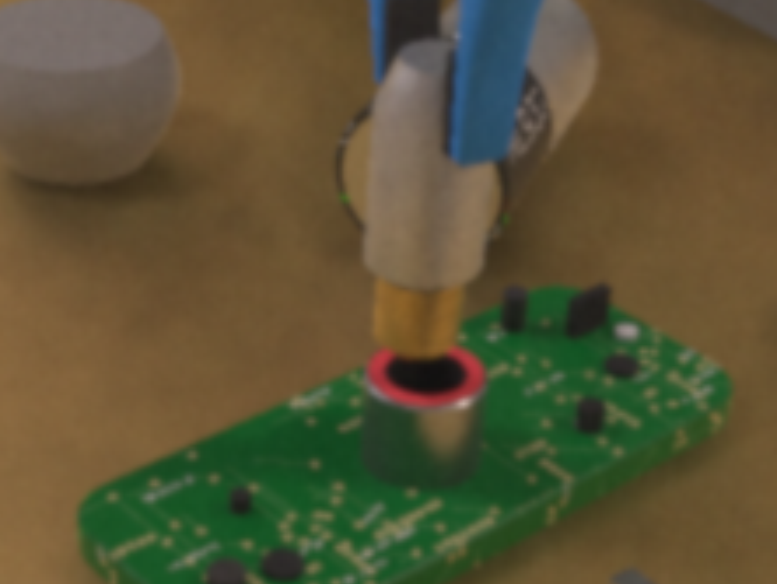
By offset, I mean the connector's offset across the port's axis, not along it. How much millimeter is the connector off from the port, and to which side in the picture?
1.8 mm to the left
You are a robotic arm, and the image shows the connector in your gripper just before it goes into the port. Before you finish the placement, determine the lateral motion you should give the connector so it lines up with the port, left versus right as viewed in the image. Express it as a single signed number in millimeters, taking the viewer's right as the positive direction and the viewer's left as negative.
+1.8 mm
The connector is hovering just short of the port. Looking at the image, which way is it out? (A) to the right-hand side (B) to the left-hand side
B
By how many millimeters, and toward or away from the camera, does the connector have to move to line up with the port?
5.1 mm away from the camera.
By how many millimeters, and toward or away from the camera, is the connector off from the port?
5.1 mm toward the camera.
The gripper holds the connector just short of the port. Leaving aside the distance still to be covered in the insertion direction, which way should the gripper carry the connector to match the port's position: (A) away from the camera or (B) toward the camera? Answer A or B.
A
